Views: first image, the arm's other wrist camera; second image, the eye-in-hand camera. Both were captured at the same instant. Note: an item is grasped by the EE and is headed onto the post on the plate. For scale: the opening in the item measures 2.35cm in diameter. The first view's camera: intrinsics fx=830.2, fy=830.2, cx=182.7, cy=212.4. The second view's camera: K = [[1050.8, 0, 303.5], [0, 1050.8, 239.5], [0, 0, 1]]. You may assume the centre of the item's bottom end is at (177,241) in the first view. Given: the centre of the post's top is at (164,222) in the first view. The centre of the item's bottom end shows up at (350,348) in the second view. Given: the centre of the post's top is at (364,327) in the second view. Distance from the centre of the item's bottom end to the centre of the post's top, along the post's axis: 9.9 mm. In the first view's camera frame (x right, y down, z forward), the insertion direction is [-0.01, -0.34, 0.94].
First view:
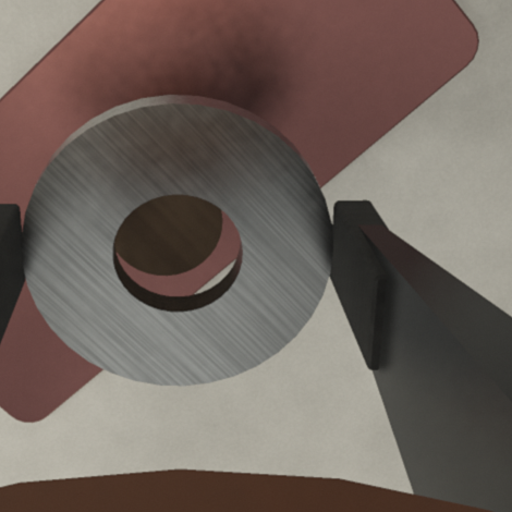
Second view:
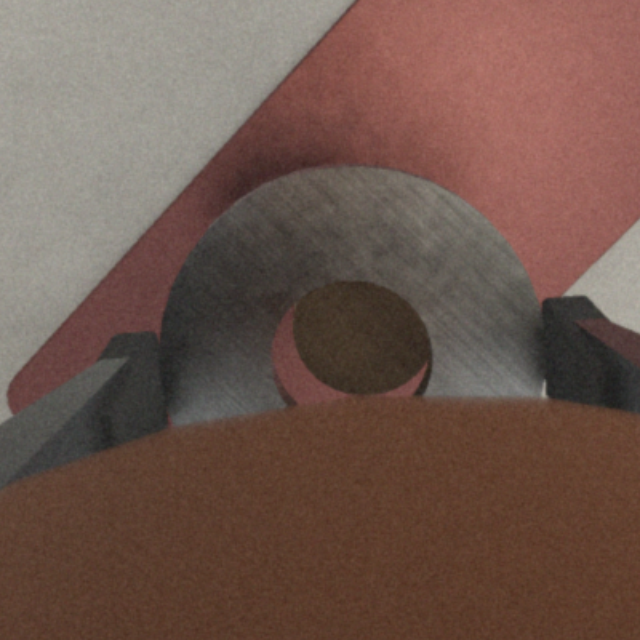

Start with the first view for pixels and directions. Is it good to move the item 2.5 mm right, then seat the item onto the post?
No. That move goes the wrong way. Swing the item's back end 3° toward the camera, pivoting on its leading end. Shift the item 2.5 mm left. Then push it straight on.
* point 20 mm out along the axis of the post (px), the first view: (163,262)
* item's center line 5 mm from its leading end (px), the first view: (177,252)
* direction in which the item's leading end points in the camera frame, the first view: [-0.01, -0.39, 0.92]
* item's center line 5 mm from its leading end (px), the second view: (351,357)
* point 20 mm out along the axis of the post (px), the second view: (370,369)
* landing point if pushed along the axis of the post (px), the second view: (349,329)
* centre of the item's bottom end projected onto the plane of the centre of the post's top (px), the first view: (177,222)
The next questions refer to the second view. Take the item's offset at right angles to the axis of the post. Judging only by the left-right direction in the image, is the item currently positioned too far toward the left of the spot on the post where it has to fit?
Yes
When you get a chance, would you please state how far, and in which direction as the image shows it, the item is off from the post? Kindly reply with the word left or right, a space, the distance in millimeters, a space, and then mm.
left 2.5 mm
